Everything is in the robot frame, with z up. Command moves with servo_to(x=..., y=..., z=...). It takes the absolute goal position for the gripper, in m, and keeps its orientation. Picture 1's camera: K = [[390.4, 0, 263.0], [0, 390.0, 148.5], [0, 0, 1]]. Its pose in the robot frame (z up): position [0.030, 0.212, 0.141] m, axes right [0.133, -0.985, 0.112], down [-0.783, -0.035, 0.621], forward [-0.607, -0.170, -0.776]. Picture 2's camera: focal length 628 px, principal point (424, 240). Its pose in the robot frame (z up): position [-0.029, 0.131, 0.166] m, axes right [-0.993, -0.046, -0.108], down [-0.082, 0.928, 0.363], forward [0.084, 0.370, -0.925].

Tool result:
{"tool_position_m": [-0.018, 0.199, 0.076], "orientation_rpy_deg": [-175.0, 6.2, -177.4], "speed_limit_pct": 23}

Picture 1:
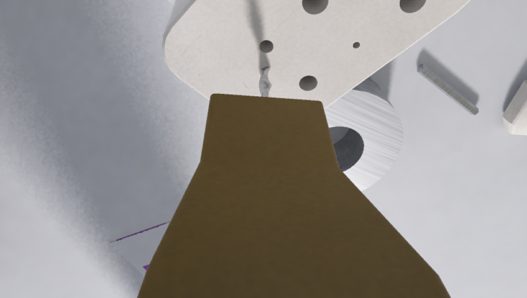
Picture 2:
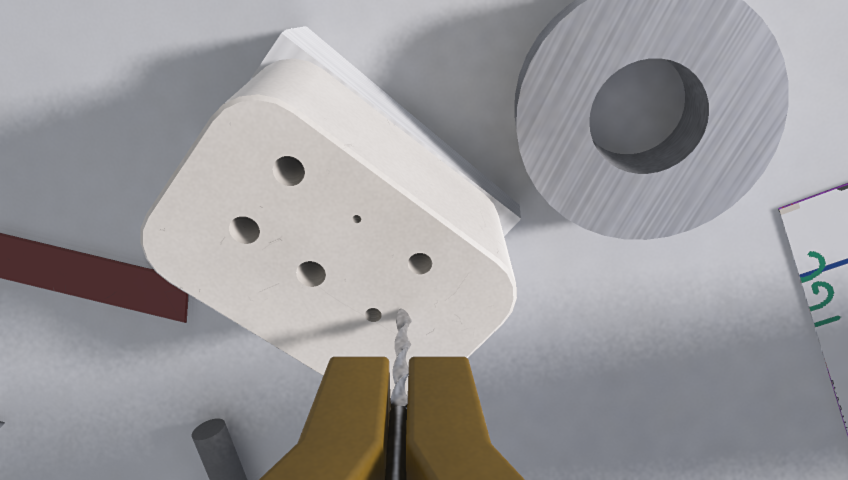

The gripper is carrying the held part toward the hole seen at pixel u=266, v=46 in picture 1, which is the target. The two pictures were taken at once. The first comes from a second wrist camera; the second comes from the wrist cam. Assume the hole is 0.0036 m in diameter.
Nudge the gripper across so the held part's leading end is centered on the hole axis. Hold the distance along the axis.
servo_to(x=-0.011, y=0.200, z=0.077)
